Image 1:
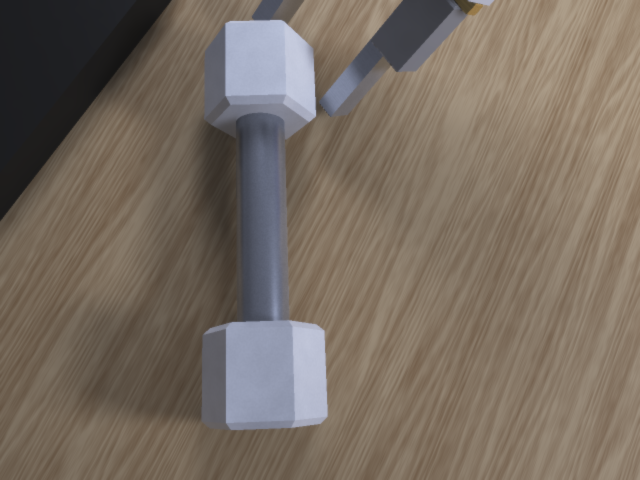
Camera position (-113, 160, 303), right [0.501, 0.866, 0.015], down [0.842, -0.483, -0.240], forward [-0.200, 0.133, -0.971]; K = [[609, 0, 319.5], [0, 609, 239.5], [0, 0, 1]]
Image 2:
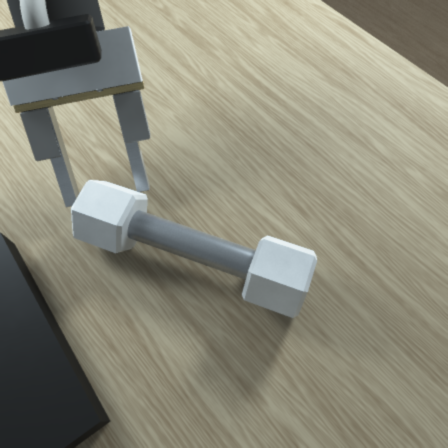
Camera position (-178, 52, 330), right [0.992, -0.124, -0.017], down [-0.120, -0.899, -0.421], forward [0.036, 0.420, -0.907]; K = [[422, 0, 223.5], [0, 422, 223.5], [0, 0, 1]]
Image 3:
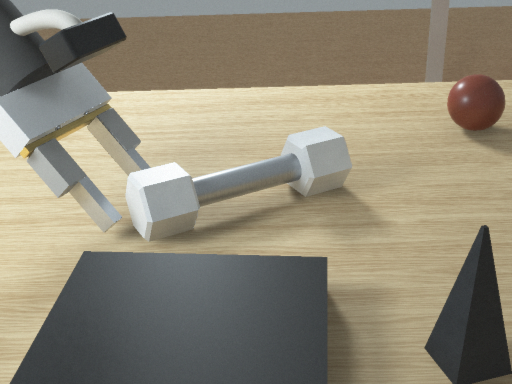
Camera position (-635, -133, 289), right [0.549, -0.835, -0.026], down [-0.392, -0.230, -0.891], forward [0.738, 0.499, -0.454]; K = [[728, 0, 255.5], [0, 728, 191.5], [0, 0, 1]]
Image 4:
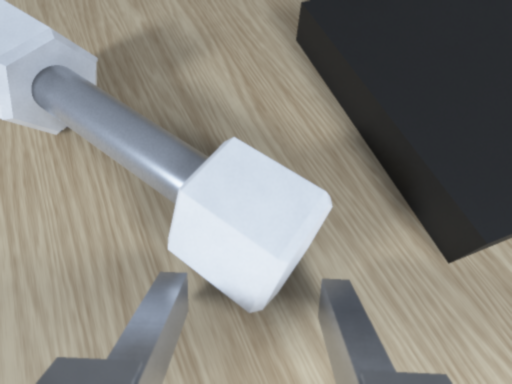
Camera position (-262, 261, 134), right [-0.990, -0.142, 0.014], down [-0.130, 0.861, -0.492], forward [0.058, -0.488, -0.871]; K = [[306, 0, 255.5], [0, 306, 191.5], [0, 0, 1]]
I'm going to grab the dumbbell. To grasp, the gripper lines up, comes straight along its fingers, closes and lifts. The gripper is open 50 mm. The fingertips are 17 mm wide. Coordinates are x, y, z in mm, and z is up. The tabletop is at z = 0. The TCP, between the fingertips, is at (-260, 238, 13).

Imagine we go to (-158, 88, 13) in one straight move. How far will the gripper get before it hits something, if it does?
About 10 mm
